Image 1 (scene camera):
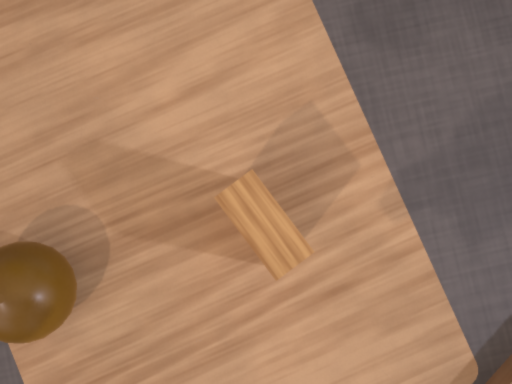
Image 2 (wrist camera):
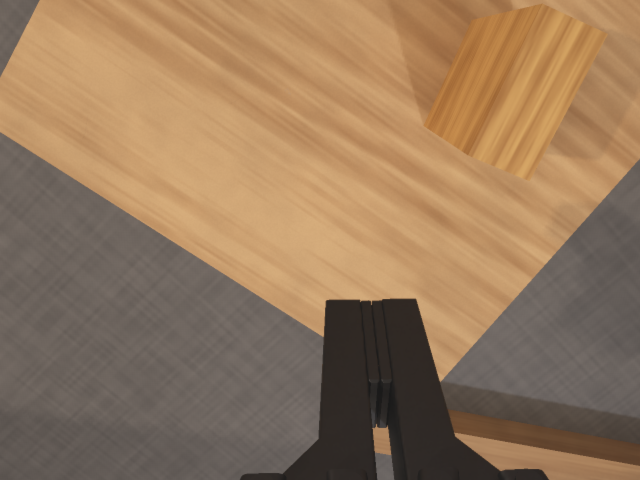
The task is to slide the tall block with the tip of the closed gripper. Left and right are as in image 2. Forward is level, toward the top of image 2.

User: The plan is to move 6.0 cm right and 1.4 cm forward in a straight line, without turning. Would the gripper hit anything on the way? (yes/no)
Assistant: no
